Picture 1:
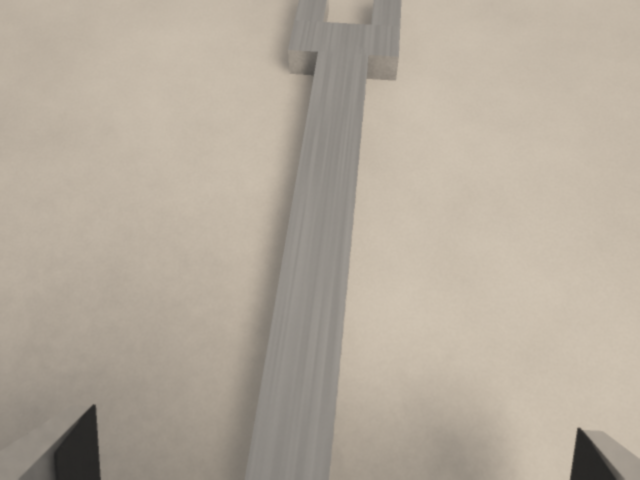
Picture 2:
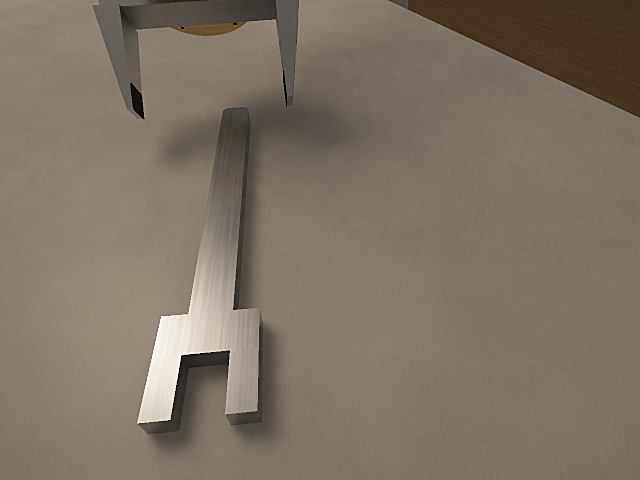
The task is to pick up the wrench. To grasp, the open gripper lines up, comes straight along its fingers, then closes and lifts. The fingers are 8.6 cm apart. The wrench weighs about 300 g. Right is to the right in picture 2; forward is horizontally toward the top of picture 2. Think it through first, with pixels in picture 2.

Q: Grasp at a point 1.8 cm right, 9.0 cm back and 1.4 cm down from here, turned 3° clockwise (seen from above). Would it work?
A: Open fingertips: (127, 237) and (316, 222)
Their height above the table: 1.0 cm
Way in: clear.
The fingers overlap it by 0.8 cm from their tips.
Width at the pads: 1.6 cm
Once gripped, the pads press on it head-on.
Weight: about 300 g
Center of mass: (224, 225)
The pads can hold that.
Answer: Yes
